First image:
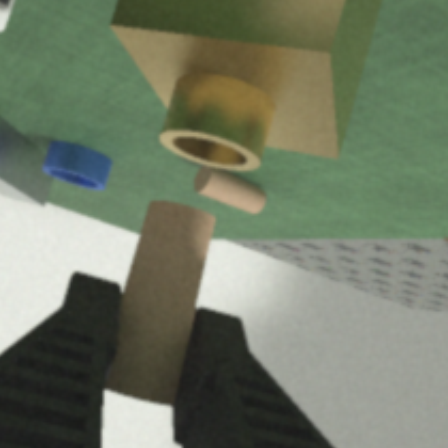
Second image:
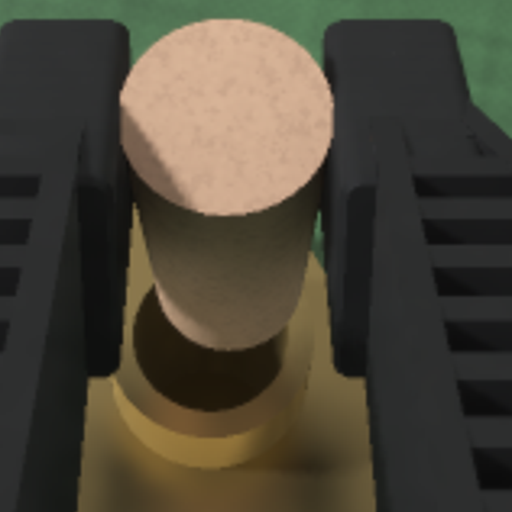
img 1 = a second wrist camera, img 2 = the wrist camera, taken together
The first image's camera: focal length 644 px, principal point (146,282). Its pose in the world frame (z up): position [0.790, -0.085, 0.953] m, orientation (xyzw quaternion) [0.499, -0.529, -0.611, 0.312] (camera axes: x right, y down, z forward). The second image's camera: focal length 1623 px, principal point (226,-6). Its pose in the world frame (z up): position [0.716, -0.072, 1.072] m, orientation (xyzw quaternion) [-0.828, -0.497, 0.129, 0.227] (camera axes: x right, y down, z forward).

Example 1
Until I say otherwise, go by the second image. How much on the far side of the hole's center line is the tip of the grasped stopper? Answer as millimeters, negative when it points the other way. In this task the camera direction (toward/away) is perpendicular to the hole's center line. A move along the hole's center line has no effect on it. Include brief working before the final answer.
The second image: tip at (229,278), hole at (210,334)
The first image: tip at (182,211), hole at (209,151)
Let g be the gap along the axis, d the offset away from the second image's camera, and s the offset to the right in the second image
s ≈ 1.7 mm
In the second image it looks 5.0 mm out along the axis: 0.31 g + 0.95 d - 0.02 s = 5.0
In the first image it looks 12.4 mm out along the axis: 0.96 g + 0.27 d - 0.06 s = 12.4
Solving: g = 12.7 mm, d = 1.2 mm
Answer: 1.2
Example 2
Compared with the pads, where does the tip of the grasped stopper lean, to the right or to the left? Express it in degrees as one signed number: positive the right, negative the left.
0
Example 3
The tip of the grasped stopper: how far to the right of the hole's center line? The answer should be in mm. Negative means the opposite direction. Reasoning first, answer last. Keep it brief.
Tip at (229,278), hole at (210,334)
Gap along the axis ≈ 12.7 mm
Pushed straight in, it lands at (227,324)
Its miss has a component of 16.9 px to the right
Scale that way ≈ 10.23 px/mm
Offset = 16.9 / 10.23 = 1.7 mm
Answer: 1.7
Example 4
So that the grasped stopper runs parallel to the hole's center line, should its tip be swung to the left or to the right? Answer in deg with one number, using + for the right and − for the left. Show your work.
Tip at (229,278)
30 mm back along its center line: (226,150)
If it were straight, that would be at (235,139)
The difference has a component of 8.4 px to the left
At about 13.33 px/mm, that's 8.4 / 13.33 = 0.6 mm
Its back end leans asin(0.6 / 30) = 1° that way, so its tip points to the right
Answer: -1
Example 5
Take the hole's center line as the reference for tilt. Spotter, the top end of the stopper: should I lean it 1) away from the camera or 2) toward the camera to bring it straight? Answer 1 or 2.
1
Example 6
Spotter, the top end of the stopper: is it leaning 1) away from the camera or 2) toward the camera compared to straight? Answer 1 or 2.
2
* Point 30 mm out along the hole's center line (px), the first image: (166,299)
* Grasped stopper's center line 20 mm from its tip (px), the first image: (156,310)
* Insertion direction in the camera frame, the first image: [0.28, -0.96, 0.06]
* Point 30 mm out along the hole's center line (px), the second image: (212,217)
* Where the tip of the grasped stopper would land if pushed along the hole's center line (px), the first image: (200,150)
